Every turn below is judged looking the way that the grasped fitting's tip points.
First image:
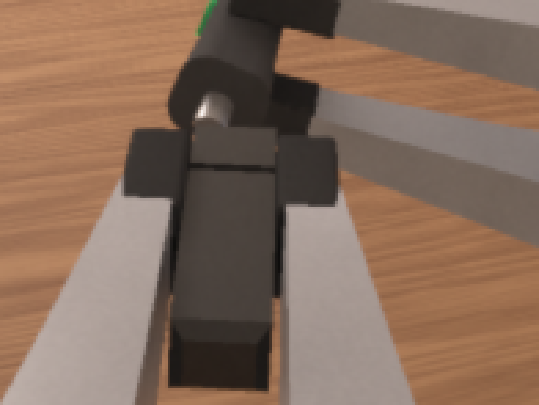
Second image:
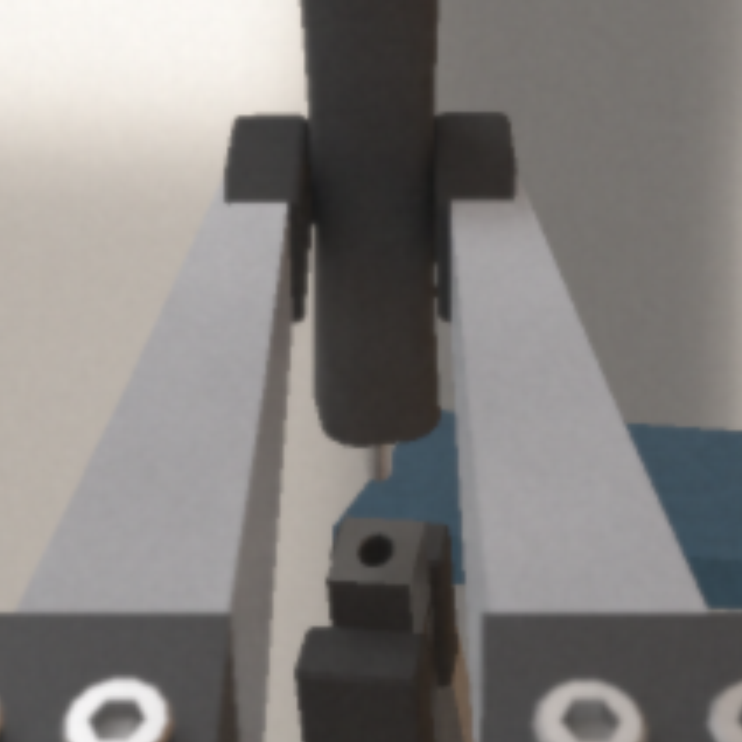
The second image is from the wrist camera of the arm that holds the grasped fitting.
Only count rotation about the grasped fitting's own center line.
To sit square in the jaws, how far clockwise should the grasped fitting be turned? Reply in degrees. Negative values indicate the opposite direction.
10.8
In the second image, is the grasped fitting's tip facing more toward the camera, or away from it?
Away
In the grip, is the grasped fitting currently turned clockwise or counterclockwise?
Counterclockwise
